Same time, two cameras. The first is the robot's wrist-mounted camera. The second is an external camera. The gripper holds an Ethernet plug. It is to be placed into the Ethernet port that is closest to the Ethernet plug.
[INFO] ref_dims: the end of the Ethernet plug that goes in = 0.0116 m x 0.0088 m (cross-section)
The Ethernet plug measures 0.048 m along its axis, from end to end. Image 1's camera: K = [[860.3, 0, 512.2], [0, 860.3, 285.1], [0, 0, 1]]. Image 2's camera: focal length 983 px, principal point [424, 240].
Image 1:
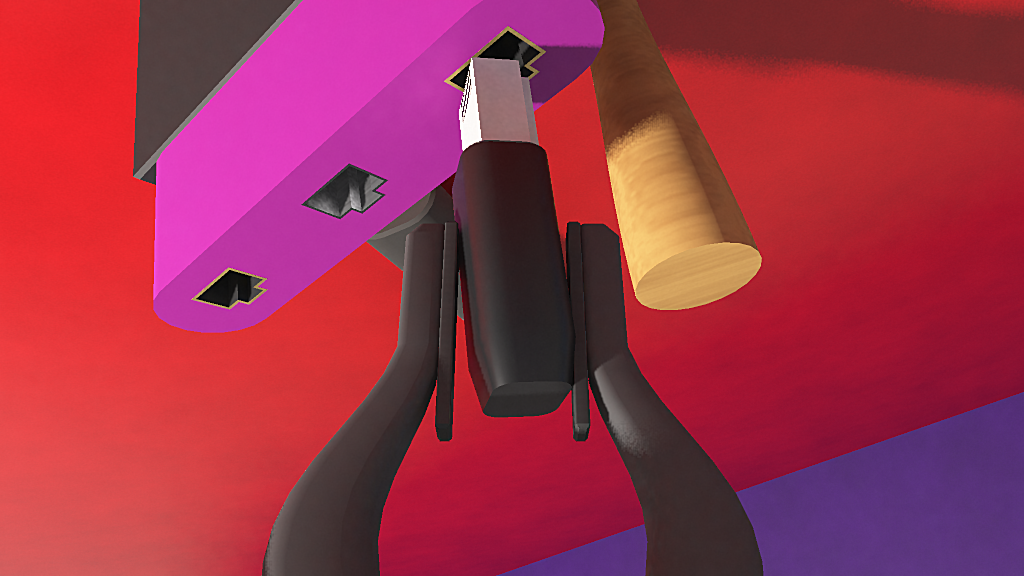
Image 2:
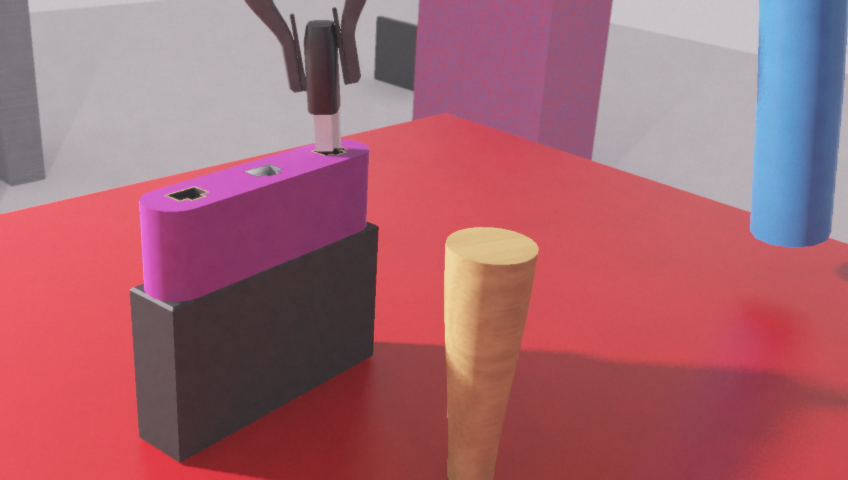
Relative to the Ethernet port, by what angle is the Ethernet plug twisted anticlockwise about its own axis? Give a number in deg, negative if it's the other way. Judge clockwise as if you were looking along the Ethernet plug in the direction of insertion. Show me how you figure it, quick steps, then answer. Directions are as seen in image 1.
Across its leading end, its midline runs from [457, 84] to [517, 87]
Matched to the Ethernet port, that would run from [465, 72] to [508, 98]
So it's rolled about 35° anticlockwise
So: +35
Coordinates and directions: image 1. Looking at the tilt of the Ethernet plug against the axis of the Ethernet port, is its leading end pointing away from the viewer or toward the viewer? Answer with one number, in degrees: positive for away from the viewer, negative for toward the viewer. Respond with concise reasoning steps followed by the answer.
If it were straight, the Ethernet plug would be seen about 48° from end-on
It's seen about 49° from end-on
Its rear end leans 49 - 48 = 1° away from the viewer, so its leading end points toward the viewer
So: -1
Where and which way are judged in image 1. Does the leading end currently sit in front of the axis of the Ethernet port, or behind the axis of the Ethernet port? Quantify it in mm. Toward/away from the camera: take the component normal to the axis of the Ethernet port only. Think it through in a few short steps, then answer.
Image 1: leading end at [487, 85], Ethernet port at [494, 66]
Image 2: leading end at [326, 146], Ethernet port at [329, 150]
Let g be the gap along the axis, d the offset away from image 1's camera, and s the offset to the right in image 1
s ≈ -1.6 mm
In image 1 it looks 2.4 mm out along the axis: 0.73 g + 0.68 d + 0.01 s = 2.4
In image 2 it looks 1.4 mm out along the axis: 0.95 g - 0.31 d + 0.06 s = 1.4
Solving: g = 2.0 mm, d = 1.4 mm
So: 1.4 mm behind
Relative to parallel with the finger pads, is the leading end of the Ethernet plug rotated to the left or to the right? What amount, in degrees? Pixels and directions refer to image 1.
6° left
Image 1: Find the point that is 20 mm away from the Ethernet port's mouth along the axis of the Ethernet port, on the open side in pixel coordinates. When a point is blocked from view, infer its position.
[520, 176]
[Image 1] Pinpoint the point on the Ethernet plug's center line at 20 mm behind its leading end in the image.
[501, 201]
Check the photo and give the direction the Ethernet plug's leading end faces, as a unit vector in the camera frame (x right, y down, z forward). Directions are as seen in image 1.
[-0.11, -0.88, 0.47]
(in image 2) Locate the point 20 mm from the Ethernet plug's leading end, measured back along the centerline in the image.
[323, 97]
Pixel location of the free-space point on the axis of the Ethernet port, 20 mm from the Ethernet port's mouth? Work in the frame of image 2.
[331, 100]
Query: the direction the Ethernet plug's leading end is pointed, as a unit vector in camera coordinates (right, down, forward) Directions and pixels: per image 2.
[0.01, 0.90, 0.43]
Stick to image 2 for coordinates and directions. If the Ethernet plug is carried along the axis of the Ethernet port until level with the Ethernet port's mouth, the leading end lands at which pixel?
[326, 151]
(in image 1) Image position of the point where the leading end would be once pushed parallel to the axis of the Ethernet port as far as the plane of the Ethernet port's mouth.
[485, 75]
